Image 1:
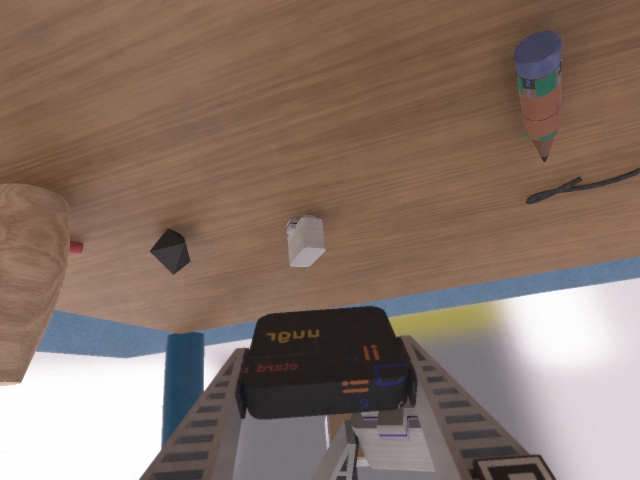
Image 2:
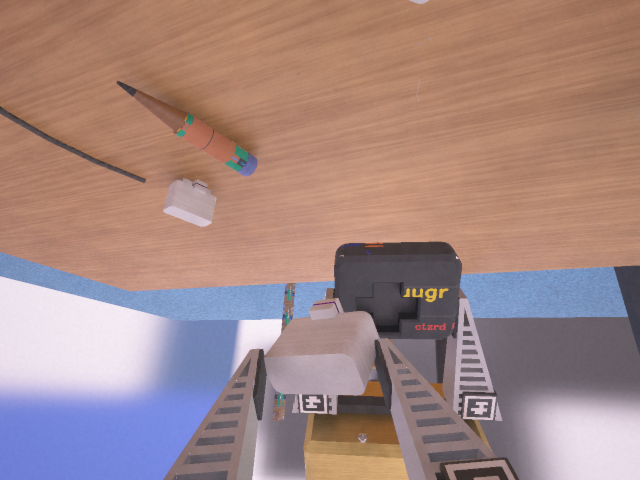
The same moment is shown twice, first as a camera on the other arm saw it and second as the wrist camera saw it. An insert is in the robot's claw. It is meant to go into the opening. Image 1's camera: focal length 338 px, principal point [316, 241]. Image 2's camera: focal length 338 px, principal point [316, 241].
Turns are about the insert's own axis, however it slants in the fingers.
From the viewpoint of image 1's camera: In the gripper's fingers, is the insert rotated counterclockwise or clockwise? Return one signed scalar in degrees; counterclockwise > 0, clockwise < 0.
-19

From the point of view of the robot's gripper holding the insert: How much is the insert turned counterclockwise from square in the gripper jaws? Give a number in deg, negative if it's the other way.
19

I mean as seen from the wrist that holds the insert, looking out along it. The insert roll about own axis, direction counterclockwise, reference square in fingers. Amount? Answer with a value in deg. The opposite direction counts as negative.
19

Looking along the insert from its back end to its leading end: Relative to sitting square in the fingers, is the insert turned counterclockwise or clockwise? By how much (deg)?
counterclockwise, 19°
